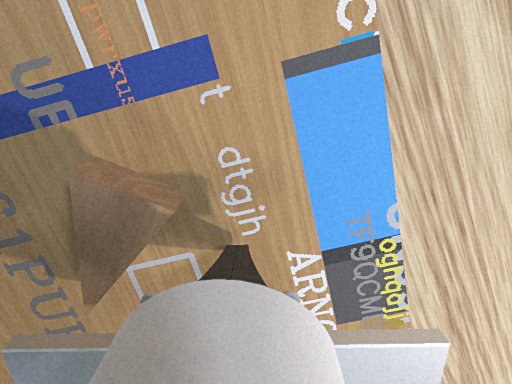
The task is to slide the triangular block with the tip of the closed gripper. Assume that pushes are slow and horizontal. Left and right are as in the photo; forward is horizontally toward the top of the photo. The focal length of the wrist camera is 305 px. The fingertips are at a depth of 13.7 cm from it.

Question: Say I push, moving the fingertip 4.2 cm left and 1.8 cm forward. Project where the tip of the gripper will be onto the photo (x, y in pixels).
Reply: [138, 215]

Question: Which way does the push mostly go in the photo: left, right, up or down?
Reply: left

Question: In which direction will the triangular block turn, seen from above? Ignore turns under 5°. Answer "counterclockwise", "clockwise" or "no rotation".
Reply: counterclockwise

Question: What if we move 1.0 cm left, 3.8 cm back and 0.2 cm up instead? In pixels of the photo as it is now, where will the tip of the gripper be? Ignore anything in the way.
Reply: [218, 322]

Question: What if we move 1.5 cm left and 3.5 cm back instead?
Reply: [209, 315]
